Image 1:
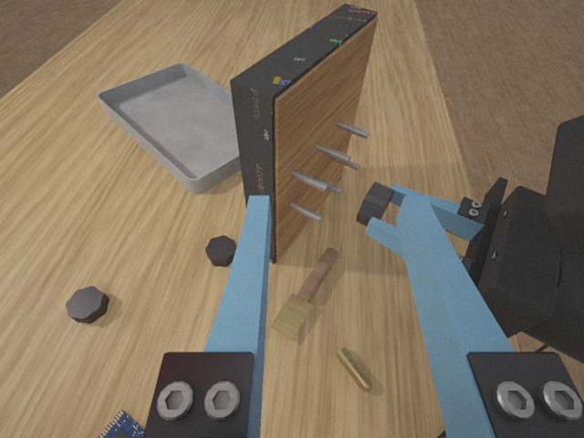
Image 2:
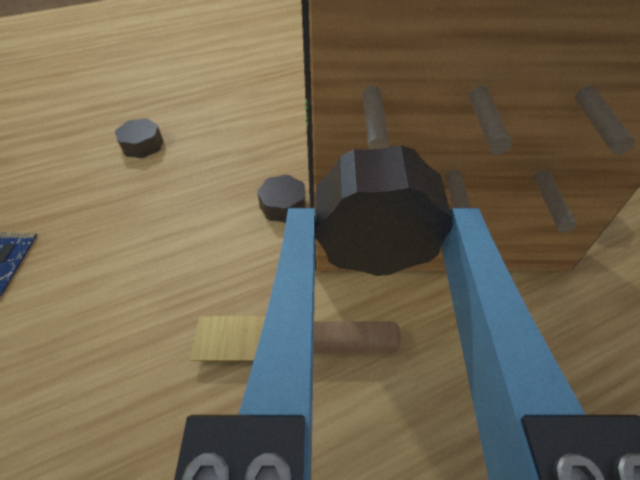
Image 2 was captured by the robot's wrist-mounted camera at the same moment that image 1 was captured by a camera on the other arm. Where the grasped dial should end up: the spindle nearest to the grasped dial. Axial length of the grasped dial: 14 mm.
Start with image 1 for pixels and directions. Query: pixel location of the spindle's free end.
x=326, y=188
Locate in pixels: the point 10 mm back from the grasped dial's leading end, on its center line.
x=379, y=207
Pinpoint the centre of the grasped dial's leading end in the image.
x=366, y=201
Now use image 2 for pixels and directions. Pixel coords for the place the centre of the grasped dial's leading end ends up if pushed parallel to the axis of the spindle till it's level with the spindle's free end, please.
x=369, y=118
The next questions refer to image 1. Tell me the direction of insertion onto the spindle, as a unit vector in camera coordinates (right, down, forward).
[-0.85, -0.45, 0.29]
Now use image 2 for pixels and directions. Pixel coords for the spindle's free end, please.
x=378, y=146
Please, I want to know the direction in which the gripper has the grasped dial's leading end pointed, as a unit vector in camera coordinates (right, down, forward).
[0.00, -0.78, 0.63]
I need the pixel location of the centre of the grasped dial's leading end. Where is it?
x=377, y=194
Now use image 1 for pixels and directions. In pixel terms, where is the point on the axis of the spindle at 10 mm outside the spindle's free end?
x=338, y=194
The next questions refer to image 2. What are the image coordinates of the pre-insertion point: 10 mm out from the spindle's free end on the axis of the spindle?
x=381, y=167
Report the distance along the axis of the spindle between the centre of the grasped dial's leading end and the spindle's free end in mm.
31.9 mm
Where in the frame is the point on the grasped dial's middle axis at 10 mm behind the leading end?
x=381, y=224
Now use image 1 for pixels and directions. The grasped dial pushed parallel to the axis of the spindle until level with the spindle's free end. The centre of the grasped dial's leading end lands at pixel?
x=325, y=182
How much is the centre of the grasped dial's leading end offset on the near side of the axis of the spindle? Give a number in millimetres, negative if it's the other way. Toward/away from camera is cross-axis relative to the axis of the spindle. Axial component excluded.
+10.0
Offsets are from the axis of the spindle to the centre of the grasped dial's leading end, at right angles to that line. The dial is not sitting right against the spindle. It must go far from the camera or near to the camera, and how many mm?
Far from the camera, by 10.0 mm.
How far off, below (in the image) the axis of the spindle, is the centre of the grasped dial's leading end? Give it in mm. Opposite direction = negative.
-3.9
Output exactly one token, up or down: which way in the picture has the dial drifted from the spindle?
up
